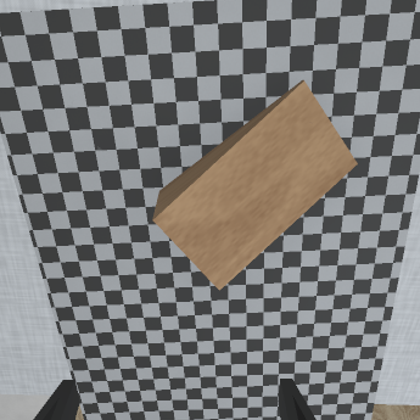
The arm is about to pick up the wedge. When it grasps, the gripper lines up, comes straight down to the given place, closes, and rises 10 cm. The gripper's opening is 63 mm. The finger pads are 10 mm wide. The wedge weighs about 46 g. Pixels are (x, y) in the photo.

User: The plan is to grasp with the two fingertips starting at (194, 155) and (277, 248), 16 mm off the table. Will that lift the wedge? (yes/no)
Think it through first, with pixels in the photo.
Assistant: Way in: clear.
The fingers overlap it by 9 mm from their tips.
Width at the pads: 48 mm
Once gripped, the pads press on it head-on.
Weight: about 46 g
Center of mass: (238, 199), 1 mm horizontally from the middle of where it's gripped
The pads can hold that.
Answer: yes
